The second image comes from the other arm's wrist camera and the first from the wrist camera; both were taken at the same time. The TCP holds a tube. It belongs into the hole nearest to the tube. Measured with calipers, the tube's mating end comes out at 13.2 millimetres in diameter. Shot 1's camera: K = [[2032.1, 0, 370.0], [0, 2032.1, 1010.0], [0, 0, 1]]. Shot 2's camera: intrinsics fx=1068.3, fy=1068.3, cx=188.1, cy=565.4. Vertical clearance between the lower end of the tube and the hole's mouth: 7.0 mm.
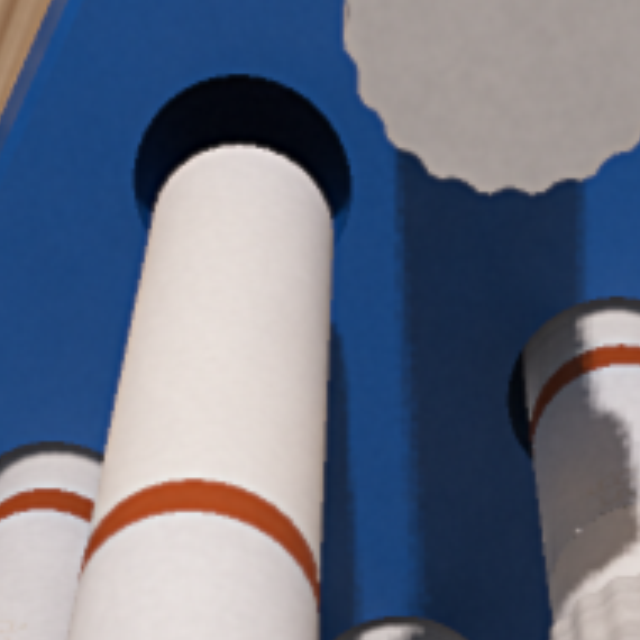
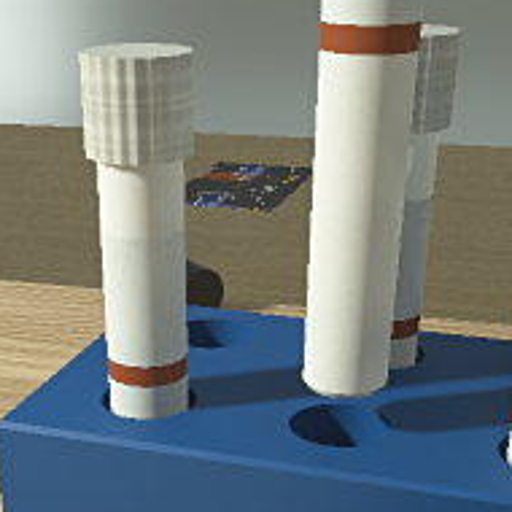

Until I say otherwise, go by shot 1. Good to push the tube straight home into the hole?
Yes. It's lined up and straight, so guide it straight in.
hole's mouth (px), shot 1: (242, 188)
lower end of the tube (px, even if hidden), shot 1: (243, 232)
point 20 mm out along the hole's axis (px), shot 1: (229, 301)
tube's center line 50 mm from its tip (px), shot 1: (198, 600)
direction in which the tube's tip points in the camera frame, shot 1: [0.00, -0.69, 0.73]
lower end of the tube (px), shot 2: (344, 383)
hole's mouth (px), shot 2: (339, 424)
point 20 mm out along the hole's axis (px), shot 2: (347, 305)
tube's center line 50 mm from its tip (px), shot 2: (369, 37)
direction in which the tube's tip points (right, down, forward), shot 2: [0.01, 0.84, 0.54]
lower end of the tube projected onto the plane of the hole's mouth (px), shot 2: (341, 423)
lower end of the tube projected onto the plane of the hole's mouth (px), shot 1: (247, 194)
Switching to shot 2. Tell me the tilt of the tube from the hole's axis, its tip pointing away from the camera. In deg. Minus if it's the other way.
0
